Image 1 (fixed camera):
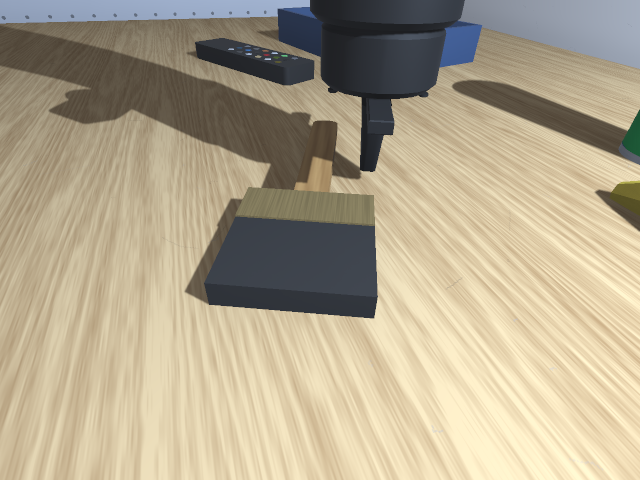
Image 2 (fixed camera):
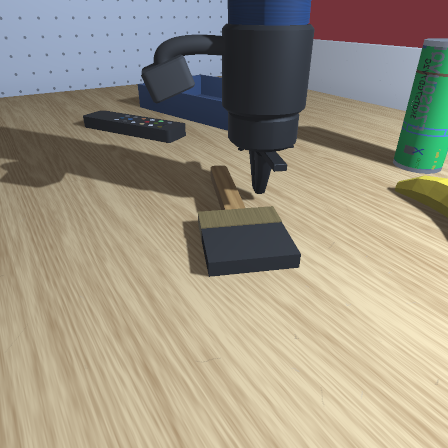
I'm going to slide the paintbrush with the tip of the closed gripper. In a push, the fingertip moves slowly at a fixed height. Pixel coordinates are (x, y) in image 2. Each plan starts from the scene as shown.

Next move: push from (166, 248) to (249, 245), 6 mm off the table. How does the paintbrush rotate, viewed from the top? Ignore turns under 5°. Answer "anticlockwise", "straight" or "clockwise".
anticlockwise

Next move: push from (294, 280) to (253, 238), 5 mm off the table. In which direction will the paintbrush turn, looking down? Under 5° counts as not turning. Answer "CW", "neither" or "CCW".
neither

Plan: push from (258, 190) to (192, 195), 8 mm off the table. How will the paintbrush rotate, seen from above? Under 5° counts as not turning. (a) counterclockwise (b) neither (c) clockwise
a

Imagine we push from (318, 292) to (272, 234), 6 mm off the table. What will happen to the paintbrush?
It slides, and turns counterclockwise by about 10° (seen from above).

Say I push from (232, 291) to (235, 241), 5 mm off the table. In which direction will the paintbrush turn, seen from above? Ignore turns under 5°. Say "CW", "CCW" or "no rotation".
no rotation

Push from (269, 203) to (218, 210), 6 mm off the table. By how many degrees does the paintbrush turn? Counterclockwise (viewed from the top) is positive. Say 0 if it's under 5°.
20

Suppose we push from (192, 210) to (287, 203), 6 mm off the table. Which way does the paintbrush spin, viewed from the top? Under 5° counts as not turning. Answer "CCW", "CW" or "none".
CW

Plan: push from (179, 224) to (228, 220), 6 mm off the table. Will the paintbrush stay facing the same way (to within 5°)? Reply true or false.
true

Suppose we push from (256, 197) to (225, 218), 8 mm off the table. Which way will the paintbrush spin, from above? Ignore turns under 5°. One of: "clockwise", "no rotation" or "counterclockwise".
counterclockwise
